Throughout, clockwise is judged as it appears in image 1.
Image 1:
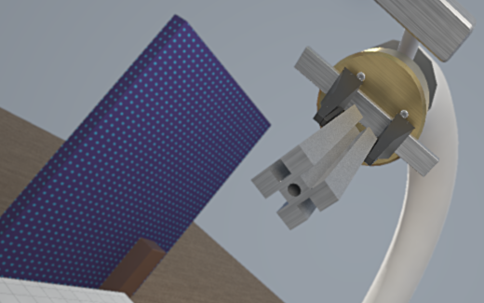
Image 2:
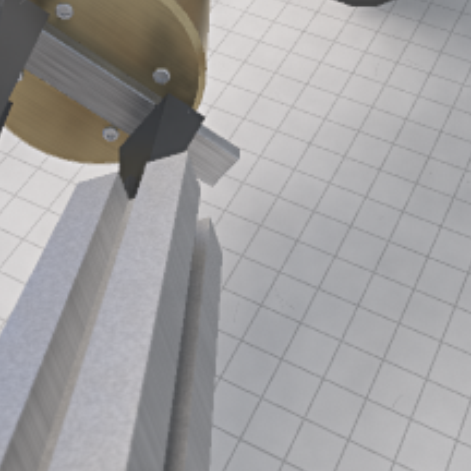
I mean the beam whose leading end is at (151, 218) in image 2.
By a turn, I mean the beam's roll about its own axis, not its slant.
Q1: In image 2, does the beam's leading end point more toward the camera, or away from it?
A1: away
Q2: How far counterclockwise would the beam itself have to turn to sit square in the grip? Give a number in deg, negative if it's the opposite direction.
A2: 17
